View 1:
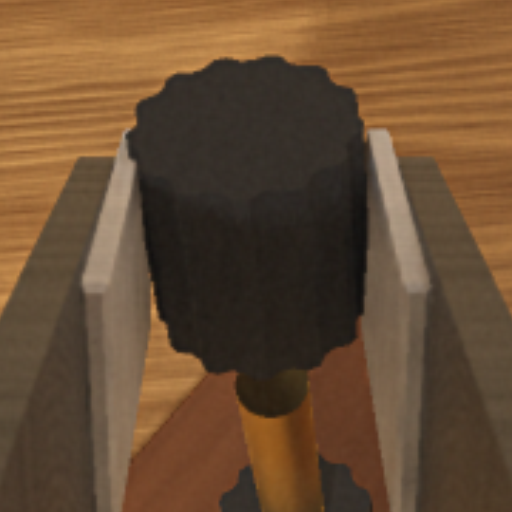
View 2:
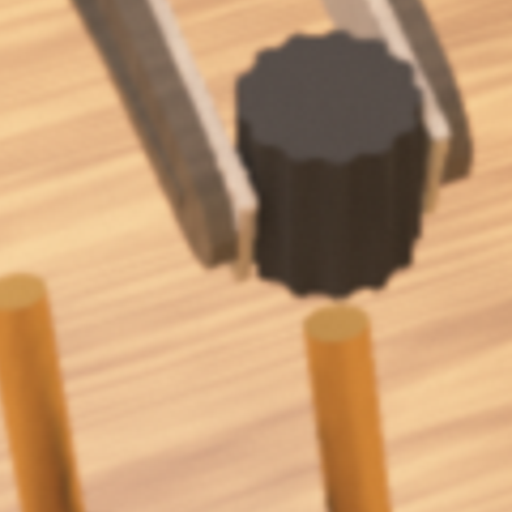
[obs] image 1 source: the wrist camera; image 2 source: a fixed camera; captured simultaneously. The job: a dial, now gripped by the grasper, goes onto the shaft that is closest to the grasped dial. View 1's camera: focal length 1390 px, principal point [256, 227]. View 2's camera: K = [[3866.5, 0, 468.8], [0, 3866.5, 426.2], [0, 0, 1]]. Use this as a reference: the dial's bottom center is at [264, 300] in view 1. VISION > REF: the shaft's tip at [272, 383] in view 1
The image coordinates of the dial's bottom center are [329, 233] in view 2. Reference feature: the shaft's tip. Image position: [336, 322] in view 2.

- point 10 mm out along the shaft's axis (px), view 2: [327, 252]
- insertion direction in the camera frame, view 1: [0.08, 0.54, 0.84]
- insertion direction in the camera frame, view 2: [0.08, 0.82, 0.57]
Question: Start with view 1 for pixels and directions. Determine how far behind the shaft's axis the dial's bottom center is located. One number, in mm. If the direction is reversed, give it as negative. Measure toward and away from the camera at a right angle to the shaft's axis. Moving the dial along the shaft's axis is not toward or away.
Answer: +2.3
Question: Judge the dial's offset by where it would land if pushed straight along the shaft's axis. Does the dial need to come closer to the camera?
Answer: Yes.
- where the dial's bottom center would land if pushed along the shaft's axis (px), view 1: [274, 364]
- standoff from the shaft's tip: 14.0 mm
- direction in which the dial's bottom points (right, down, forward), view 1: [0.08, 0.75, 0.66]
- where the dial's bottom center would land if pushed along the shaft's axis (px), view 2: [341, 332]
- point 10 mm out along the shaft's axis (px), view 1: [264, 340]
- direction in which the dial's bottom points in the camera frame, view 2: [-0.02, 0.65, 0.76]
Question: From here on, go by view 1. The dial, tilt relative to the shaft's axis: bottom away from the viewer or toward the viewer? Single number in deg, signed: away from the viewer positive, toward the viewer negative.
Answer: -15.4
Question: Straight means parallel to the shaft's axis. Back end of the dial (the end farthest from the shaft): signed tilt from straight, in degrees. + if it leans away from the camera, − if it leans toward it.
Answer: 15.4°
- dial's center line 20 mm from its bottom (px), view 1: [246, 145]
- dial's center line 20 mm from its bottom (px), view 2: [328, 111]
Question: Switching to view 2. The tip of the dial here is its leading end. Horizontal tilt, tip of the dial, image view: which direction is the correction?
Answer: Right
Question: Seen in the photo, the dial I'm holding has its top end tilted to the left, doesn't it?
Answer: No
